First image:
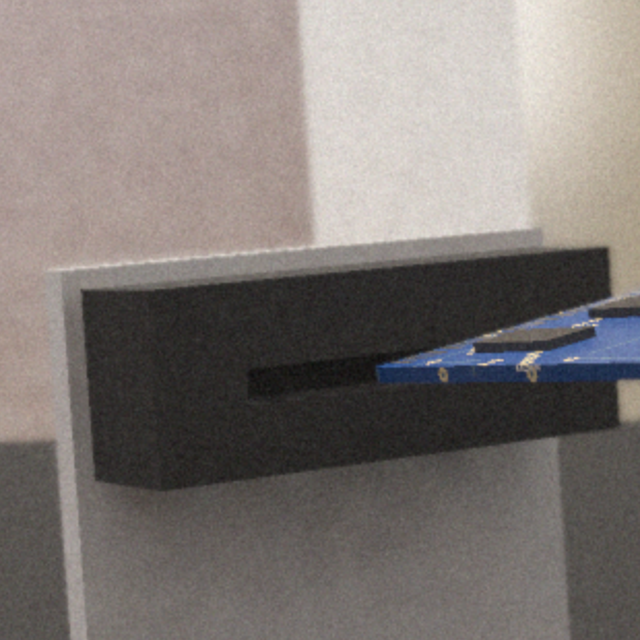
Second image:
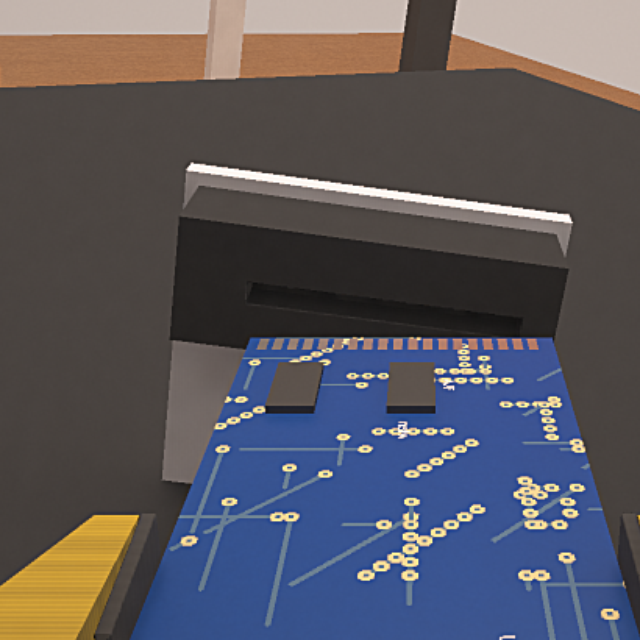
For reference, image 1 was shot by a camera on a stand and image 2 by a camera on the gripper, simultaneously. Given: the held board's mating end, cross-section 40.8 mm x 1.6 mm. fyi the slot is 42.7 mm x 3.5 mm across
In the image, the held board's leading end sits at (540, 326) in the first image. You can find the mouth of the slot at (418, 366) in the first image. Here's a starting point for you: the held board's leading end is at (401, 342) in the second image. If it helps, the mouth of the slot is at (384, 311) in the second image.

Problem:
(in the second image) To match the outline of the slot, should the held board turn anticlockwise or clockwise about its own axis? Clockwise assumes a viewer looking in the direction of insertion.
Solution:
clockwise
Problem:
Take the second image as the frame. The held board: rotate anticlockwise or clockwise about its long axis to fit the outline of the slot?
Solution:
clockwise
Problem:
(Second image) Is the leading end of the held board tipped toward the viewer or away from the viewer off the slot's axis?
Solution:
away
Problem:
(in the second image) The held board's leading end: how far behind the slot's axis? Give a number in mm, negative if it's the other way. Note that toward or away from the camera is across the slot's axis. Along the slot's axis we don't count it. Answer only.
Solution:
-4
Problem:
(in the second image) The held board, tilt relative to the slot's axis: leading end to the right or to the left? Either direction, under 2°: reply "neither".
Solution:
neither
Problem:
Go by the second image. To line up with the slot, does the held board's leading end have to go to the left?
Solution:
yes
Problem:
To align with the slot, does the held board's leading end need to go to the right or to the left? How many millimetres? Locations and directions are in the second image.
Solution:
left, 3 mm
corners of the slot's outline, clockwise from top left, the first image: (247, 370), (575, 332), (577, 363), (250, 403)
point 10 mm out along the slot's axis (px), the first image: (472, 370)
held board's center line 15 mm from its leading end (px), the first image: (632, 322)
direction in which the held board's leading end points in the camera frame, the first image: [-0.45, 0.04, 0.89]
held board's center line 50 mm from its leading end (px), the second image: (389, 572)
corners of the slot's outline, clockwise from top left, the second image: (247, 282), (522, 319), (518, 339), (245, 303)
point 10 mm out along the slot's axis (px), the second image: (382, 340)
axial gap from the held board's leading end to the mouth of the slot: 19 mm
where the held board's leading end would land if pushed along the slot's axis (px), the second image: (403, 286)
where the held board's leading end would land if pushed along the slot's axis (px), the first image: (433, 323)
